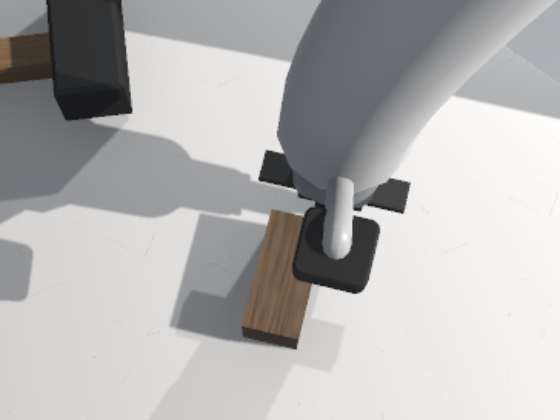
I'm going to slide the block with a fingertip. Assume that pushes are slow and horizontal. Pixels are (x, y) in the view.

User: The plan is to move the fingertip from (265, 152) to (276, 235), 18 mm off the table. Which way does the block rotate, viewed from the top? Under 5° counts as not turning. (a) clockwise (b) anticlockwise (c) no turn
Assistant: c
